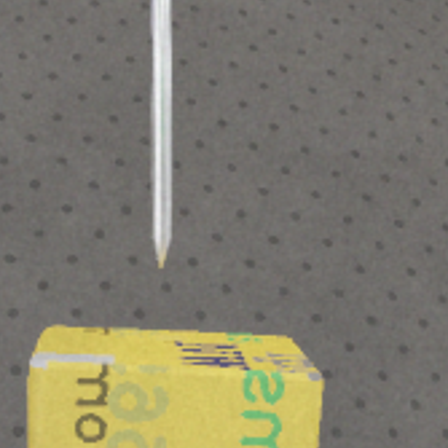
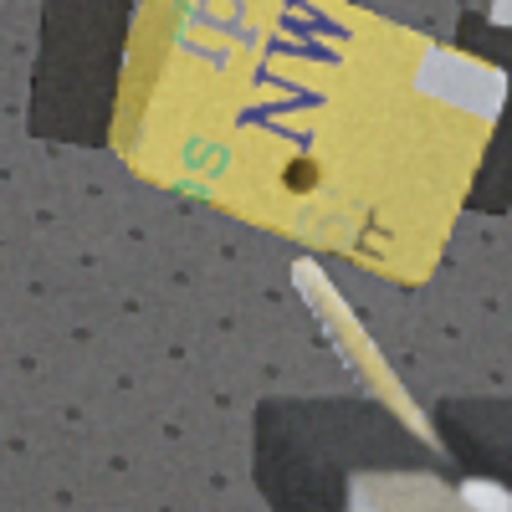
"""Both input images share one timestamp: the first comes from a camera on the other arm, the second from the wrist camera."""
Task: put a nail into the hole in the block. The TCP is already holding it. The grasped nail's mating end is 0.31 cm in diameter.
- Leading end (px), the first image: [161, 267]
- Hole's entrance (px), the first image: [169, 338]
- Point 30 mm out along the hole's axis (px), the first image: [173, 117]
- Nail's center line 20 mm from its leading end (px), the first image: [162, 128]
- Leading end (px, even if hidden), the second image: [297, 262]
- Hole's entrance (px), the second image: [302, 177]
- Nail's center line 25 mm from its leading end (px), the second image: [339, 324]
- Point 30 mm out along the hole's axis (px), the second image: [359, 220]
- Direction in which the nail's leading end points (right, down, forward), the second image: [0.07, -0.28, 0.96]
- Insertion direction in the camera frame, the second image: [0.05, -0.23, 0.97]
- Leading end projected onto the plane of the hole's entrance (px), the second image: [283, 248]
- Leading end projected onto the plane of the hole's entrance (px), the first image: [159, 327]

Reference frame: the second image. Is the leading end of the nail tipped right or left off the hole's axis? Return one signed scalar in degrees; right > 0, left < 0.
1.3

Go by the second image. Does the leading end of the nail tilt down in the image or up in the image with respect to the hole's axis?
Up

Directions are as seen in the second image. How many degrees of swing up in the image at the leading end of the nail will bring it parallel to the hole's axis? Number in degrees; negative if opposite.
-3.0

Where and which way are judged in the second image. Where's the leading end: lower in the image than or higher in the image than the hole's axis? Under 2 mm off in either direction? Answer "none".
Lower

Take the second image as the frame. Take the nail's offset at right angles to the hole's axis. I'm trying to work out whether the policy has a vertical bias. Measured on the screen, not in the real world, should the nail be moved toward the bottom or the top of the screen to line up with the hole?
Top

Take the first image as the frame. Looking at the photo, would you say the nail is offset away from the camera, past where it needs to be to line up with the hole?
Yes
